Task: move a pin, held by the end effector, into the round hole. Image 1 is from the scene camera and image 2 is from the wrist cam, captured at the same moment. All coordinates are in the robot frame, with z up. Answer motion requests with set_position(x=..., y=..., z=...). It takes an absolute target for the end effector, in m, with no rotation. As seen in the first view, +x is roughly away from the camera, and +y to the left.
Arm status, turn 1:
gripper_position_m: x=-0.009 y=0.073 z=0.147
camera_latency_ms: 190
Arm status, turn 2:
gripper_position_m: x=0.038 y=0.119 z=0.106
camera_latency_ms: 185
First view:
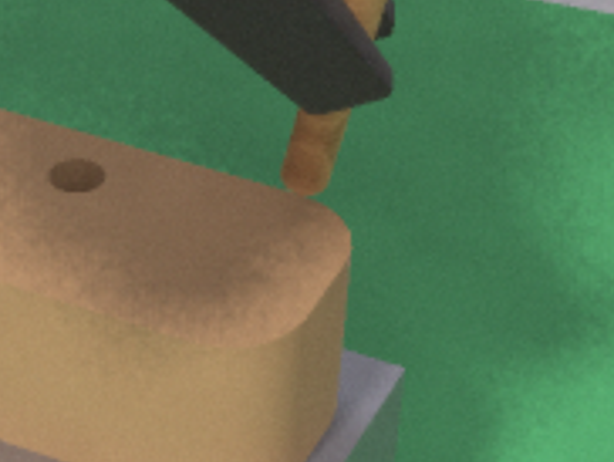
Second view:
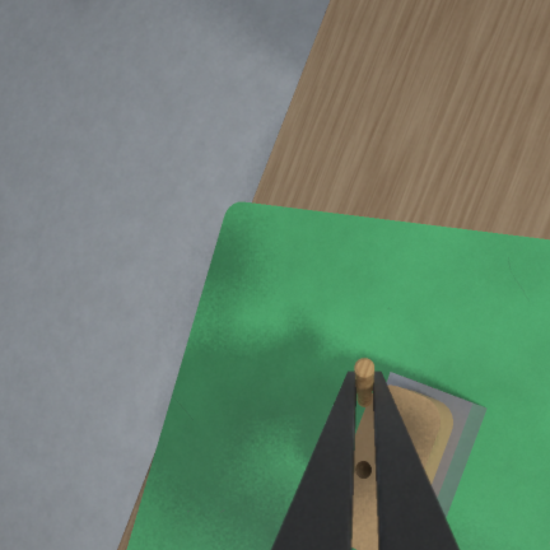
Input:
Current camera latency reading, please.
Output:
185 ms

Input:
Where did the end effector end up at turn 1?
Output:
x=-0.009 y=0.073 z=0.147

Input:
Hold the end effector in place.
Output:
set_position(x=0.038, y=0.119, z=0.106)

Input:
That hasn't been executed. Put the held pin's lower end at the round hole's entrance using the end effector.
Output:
set_position(x=0.042, y=0.149, z=0.104)
